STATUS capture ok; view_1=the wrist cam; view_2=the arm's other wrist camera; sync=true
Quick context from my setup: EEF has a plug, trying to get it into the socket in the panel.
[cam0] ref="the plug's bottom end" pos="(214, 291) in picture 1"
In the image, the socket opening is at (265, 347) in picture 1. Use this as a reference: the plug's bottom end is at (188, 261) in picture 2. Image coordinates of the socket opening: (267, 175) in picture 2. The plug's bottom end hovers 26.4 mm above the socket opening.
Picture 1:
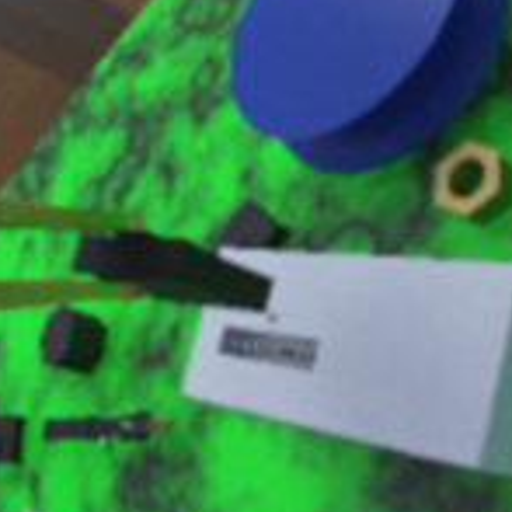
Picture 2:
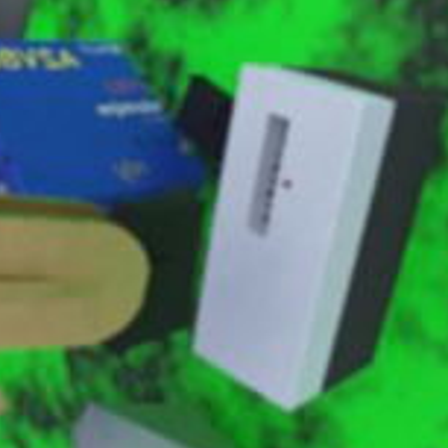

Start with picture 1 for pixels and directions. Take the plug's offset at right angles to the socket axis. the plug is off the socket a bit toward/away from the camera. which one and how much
toward, 12.8 mm
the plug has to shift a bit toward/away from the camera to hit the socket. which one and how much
away, 12.8 mm
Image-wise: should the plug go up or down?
Down
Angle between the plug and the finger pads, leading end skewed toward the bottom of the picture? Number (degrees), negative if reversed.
17
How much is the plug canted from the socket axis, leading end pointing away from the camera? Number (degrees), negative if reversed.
0
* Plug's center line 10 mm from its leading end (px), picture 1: (167, 273)
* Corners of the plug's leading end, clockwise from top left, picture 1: (170, 271), (276, 279), (267, 314), (162, 301)
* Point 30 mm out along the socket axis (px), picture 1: (143, 306)
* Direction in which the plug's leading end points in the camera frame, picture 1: [0.63, 0.28, 0.72]
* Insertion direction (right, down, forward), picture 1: [0.63, 0.28, 0.72]
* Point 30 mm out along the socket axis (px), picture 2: (168, 190)
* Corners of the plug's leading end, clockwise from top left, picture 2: (188, 191), (208, 200), (188, 327), (170, 316)
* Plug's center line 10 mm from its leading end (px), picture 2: (150, 271)
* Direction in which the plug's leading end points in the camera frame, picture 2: [0.58, -0.23, 0.78]
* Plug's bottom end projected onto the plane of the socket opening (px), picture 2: (271, 239)
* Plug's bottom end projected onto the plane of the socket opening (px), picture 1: (321, 331)
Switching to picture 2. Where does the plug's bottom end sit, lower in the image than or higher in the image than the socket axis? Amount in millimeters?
14.1 mm lower
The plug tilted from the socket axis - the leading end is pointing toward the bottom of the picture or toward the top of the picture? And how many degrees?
0°
